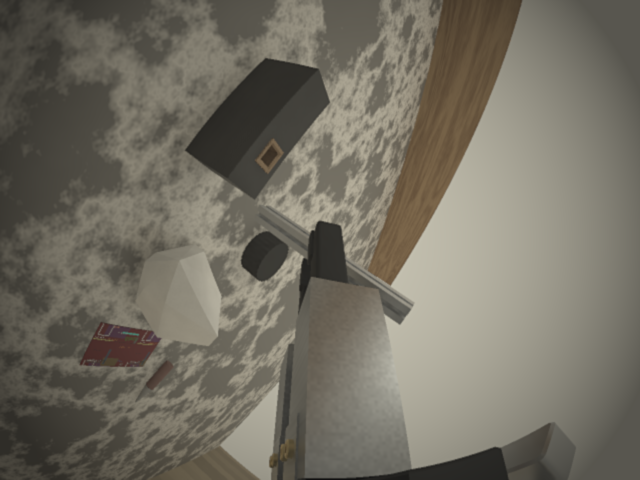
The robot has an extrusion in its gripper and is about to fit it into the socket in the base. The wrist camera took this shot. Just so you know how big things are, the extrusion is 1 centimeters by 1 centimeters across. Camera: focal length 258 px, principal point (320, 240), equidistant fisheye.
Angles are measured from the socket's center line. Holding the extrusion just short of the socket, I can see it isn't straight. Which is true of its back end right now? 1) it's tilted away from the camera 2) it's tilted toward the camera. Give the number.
2

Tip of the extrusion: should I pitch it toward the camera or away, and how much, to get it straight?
Toward, 4°

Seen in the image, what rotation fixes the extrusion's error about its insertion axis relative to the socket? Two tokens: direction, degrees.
clockwise 23

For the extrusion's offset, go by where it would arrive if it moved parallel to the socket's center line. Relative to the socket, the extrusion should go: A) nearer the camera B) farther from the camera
A

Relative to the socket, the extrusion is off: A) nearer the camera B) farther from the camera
B

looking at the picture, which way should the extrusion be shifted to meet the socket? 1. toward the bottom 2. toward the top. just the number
2

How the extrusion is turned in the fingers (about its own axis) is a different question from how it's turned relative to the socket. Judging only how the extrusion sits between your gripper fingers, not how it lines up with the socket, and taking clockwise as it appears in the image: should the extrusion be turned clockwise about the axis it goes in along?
No

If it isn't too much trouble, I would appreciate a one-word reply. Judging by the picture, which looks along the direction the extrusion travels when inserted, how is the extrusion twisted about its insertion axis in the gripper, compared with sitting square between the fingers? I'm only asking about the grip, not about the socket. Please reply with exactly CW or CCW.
CW
